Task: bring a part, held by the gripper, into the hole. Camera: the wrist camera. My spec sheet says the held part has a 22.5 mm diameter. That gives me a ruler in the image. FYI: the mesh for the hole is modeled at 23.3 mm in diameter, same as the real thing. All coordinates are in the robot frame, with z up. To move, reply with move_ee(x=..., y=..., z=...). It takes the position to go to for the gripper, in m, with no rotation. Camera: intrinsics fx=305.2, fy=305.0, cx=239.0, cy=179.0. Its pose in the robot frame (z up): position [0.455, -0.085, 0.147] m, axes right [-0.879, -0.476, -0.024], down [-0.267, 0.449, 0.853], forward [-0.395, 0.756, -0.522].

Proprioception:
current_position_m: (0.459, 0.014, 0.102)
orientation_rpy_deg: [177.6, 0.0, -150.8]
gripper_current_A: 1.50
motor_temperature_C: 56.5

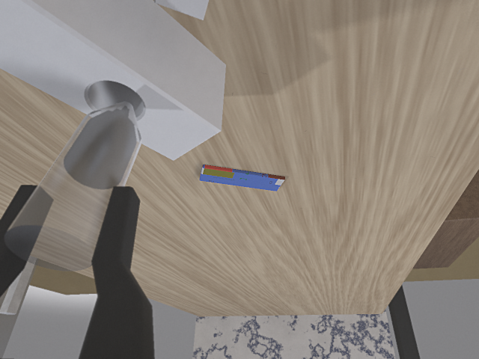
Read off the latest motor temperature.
56.5 C

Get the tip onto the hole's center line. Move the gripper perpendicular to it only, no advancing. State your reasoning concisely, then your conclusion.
Now at (0.459, 0.014, 0.102)
Move by (0.005, 0.002, 0.000)
x: 0.459 + 0.005 = 0.464
y: 0.014 + 0.002 = 0.016
z: 0.102 + 0.000 = 0.102
=> move_ee(x=0.464, y=0.016, z=0.102)
